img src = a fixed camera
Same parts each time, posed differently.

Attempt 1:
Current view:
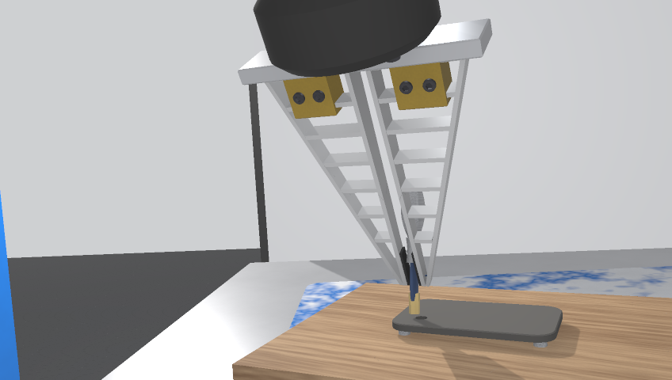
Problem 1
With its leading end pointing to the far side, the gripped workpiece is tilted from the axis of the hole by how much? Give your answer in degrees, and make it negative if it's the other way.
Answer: -6
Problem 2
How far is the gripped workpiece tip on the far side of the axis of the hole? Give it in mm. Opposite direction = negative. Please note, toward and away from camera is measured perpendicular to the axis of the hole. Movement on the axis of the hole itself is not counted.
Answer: 0.9
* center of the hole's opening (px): (421, 317)
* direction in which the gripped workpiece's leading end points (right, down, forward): [0.01, 1.00, -0.02]

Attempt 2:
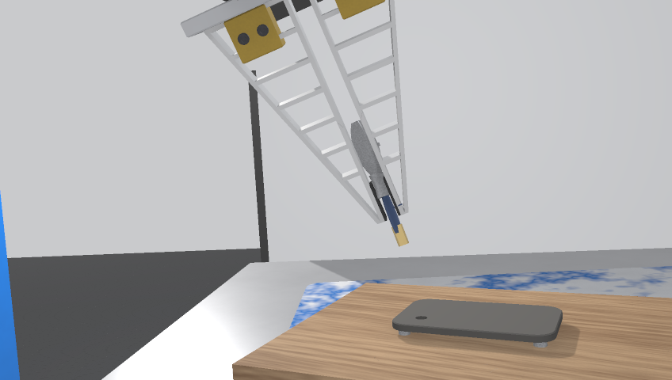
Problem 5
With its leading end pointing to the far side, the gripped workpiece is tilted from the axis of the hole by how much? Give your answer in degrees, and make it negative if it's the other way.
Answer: -8
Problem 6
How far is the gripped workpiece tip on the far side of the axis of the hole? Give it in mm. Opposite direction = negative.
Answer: 1.8
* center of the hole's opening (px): (421, 317)
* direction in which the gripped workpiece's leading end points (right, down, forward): [0.35, 0.93, -0.09]

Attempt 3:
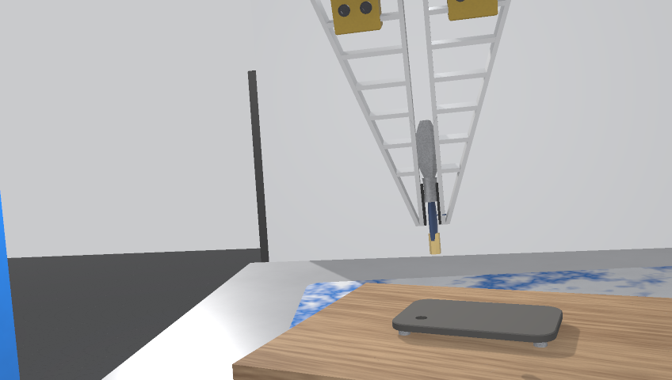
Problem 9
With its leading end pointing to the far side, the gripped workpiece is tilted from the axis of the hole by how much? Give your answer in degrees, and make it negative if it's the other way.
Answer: -5
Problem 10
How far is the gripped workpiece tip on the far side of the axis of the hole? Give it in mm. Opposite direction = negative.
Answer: 2.7
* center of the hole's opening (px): (421, 317)
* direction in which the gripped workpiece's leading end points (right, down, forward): [0.08, 1.00, -0.01]

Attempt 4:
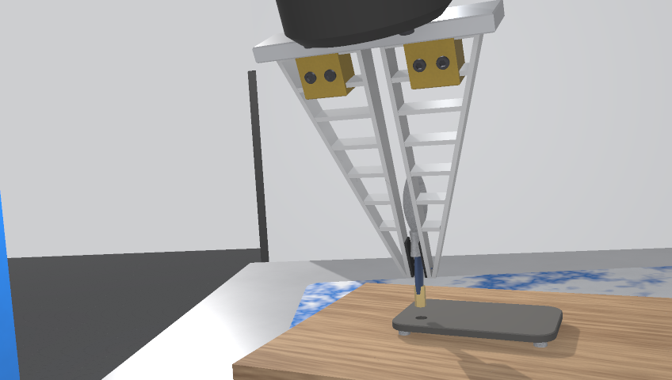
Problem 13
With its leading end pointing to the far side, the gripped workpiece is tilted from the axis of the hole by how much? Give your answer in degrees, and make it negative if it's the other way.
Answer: 0
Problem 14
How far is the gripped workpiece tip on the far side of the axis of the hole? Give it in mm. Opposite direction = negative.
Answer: -0.2
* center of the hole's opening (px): (421, 317)
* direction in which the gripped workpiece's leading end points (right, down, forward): [0.06, 1.00, 0.08]

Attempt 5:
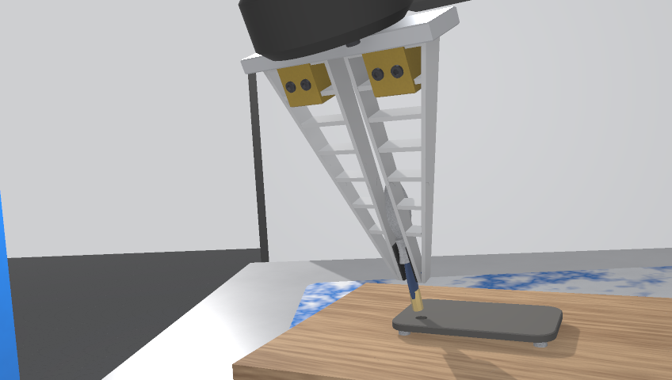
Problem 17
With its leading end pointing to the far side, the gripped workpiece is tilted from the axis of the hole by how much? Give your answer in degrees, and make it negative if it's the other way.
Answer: 3
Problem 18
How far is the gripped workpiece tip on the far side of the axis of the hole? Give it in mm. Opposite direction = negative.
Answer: 1.8
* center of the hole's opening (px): (421, 317)
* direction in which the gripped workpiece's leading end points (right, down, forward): [0.21, 0.97, 0.12]

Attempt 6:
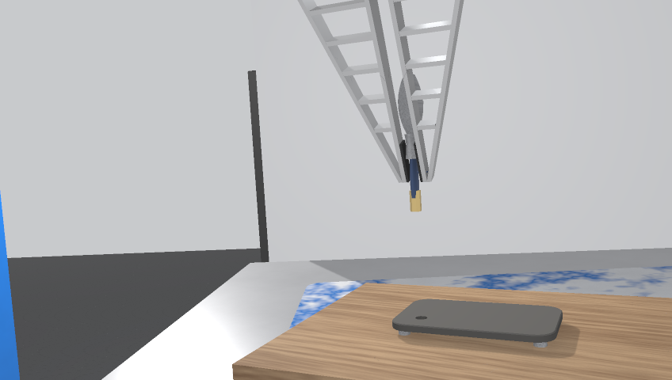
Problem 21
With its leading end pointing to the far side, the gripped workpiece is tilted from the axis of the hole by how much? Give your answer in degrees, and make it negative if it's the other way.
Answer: 0
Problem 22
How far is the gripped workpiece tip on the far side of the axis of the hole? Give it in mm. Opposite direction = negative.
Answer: 0.0
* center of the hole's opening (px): (421, 317)
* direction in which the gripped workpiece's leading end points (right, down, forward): [0.06, 1.00, 0.08]

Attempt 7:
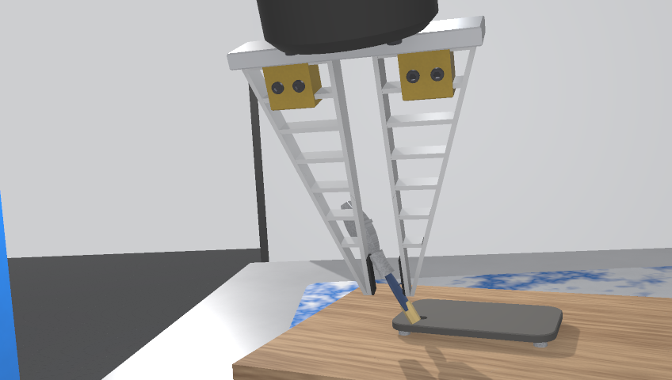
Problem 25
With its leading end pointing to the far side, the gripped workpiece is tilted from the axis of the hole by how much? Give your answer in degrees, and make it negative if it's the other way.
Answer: -10
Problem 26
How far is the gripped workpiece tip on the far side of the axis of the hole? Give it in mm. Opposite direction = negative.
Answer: -10.1
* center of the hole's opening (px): (421, 317)
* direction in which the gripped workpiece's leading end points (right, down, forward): [0.50, 0.85, -0.15]

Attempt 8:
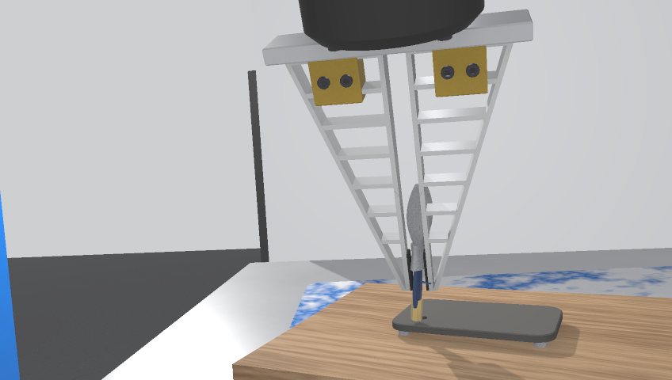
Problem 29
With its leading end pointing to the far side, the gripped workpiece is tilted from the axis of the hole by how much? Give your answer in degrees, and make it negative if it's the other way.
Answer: 3
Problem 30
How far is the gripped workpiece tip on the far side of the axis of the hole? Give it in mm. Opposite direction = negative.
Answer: -6.2
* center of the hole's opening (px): (421, 317)
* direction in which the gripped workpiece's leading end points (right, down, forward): [-0.01, 0.99, 0.15]
